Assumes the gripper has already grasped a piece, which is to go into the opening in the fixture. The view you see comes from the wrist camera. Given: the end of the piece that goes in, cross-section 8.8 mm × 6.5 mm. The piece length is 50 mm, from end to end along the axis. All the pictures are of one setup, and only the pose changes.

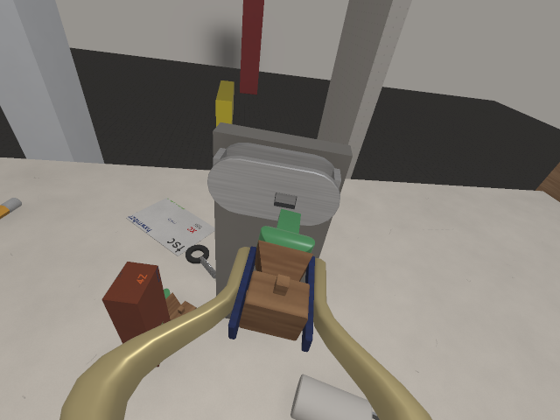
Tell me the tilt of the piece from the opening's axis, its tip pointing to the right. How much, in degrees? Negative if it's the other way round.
1

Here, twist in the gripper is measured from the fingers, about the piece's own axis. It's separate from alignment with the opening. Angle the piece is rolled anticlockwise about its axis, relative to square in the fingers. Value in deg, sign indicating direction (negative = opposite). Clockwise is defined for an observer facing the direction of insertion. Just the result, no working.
-7

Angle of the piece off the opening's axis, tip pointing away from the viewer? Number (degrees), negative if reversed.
-1

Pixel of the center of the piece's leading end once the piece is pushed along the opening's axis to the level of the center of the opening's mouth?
(291, 203)

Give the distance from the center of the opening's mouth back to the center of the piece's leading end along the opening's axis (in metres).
0.0097 m

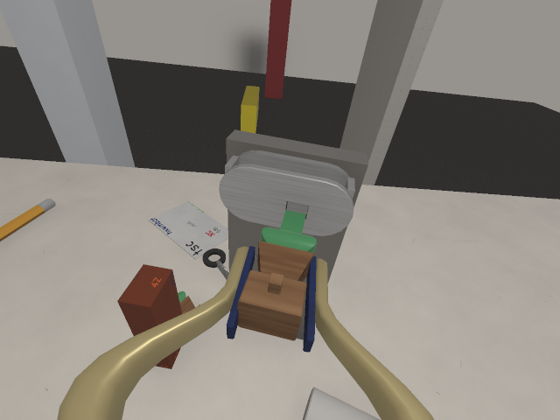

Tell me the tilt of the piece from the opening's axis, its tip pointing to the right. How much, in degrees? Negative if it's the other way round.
0

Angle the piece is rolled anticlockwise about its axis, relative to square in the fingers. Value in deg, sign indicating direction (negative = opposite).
0

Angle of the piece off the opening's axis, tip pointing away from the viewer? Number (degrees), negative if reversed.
0

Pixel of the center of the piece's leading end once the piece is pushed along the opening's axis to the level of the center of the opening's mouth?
(296, 210)

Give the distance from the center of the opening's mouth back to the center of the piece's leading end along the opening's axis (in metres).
0.0055 m

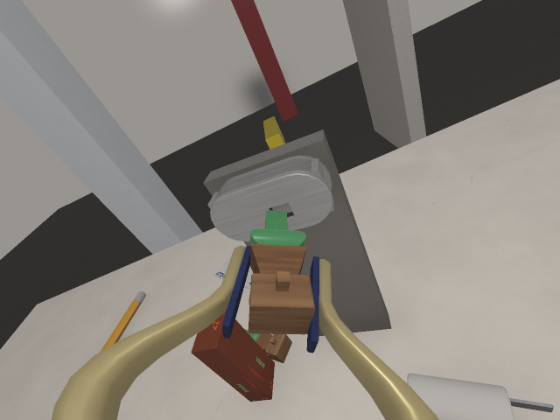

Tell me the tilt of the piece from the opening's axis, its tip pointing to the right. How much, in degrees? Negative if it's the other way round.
-9

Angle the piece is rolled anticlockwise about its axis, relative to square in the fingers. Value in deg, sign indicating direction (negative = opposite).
0

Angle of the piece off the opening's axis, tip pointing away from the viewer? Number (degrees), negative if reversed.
3

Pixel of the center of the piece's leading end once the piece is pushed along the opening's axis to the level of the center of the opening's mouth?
(278, 204)

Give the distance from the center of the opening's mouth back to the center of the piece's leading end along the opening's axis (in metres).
0.0085 m

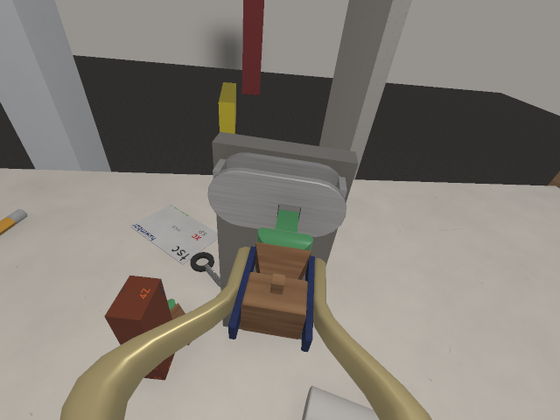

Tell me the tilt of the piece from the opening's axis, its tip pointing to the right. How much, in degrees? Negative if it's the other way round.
0

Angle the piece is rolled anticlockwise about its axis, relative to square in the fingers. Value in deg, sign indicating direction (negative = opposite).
0

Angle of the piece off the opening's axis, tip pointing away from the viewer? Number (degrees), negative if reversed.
0

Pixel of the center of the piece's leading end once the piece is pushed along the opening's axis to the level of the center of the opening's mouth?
(288, 212)

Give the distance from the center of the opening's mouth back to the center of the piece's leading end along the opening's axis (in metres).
0.0028 m

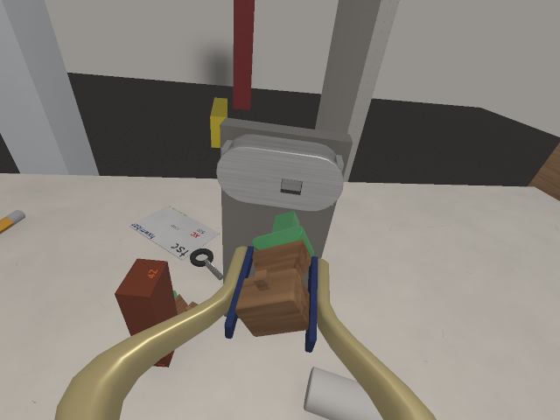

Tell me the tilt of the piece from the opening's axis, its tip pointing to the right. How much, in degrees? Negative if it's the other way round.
2

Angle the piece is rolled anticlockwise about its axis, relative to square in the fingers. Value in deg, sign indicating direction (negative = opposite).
29

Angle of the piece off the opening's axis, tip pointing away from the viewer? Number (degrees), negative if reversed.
0

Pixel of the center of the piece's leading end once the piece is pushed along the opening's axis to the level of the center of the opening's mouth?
(289, 196)

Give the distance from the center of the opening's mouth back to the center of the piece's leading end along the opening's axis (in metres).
0.0188 m

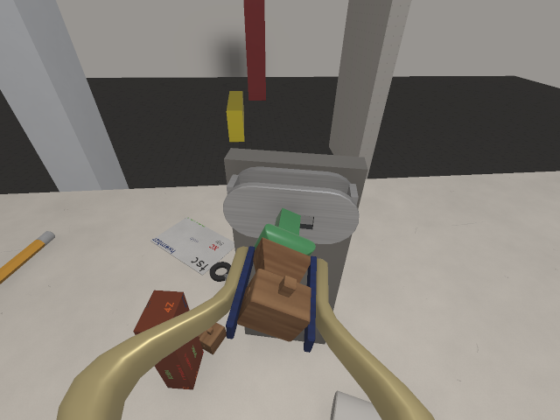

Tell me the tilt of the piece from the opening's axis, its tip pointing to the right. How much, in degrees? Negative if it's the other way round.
0

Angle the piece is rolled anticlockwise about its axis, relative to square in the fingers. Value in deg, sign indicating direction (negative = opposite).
-18

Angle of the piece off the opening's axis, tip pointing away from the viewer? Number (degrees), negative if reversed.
0

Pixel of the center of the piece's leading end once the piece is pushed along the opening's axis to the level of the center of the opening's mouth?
(289, 212)

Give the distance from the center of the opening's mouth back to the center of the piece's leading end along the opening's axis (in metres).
0.0029 m

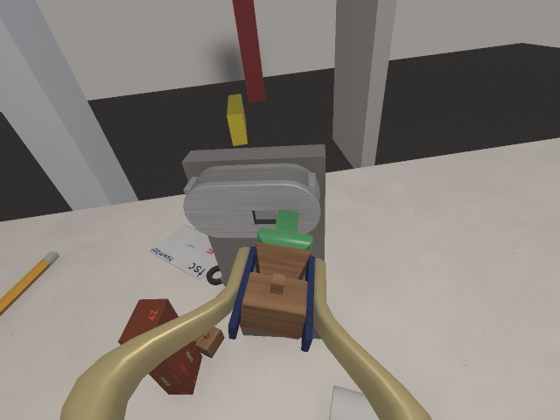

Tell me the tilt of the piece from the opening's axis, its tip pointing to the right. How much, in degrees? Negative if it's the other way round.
2

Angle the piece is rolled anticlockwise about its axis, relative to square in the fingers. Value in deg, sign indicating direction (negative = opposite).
0

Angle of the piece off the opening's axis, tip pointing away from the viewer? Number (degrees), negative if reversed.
1

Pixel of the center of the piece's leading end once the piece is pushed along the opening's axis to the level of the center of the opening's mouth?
(288, 216)

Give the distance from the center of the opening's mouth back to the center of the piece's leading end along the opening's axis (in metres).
0.0003 m
